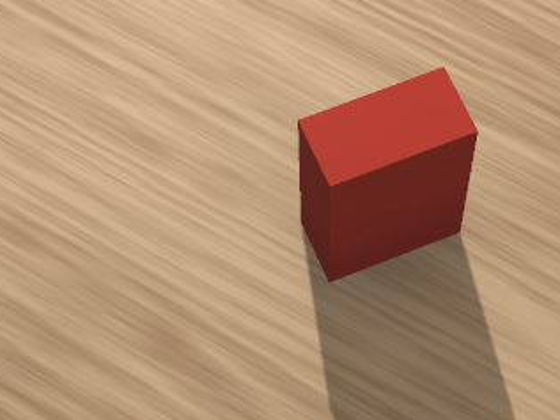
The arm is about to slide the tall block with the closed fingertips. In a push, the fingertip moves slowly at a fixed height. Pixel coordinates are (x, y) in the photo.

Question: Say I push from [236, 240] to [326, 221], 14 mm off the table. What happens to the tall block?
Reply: It slides along with almost no turn.
